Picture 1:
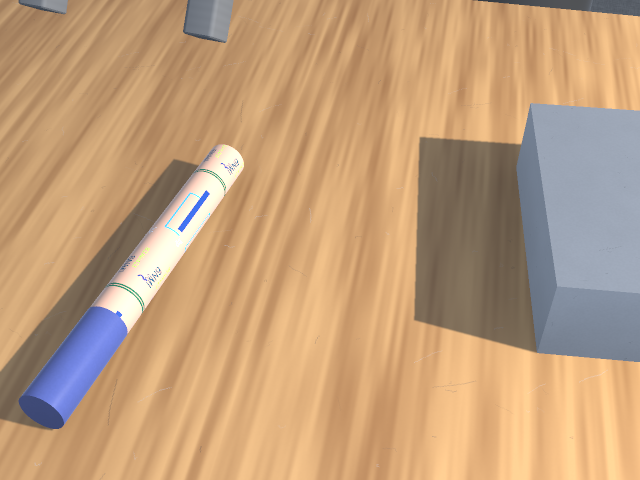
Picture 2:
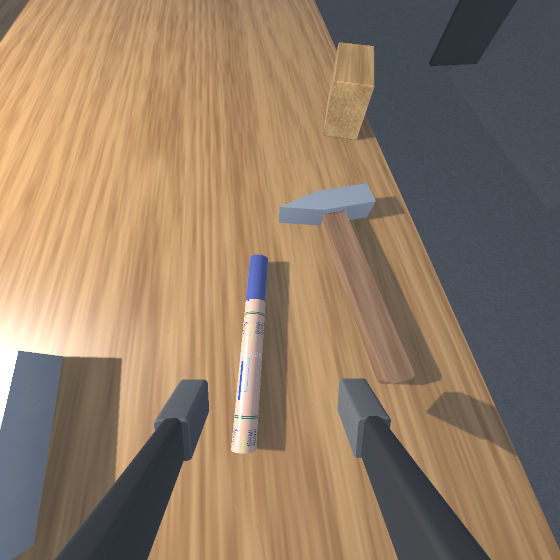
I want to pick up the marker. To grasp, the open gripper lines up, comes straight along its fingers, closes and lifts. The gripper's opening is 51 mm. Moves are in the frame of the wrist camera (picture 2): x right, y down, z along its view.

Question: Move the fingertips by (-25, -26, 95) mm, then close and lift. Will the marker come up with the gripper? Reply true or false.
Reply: true

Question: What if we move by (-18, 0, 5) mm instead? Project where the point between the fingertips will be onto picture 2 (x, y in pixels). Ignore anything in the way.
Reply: (230, 389)

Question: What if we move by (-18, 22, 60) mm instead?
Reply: (249, 384)

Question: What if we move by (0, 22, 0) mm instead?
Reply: (273, 450)

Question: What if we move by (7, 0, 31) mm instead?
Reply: (288, 366)

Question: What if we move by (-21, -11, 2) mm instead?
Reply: (222, 365)

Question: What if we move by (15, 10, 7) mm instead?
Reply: (308, 410)

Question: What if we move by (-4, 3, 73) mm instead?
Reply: (271, 348)

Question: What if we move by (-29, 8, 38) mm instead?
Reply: (222, 375)
